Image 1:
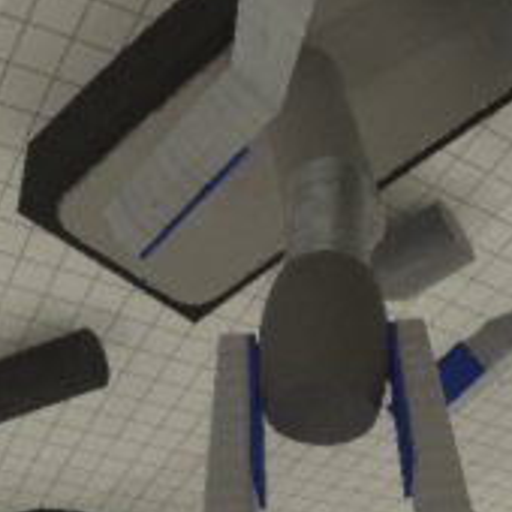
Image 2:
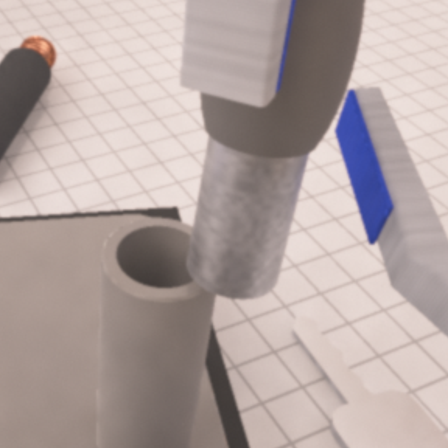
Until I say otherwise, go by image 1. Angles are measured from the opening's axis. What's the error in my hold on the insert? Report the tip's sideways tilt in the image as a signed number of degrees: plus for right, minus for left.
11°
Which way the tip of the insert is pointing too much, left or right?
It points too much to the right.
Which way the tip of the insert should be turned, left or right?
It should be turned to the left.
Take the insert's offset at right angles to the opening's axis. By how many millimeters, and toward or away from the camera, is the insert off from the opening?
10.8 mm toward the camera.
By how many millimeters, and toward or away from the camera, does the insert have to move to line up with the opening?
10.8 mm away from the camera.
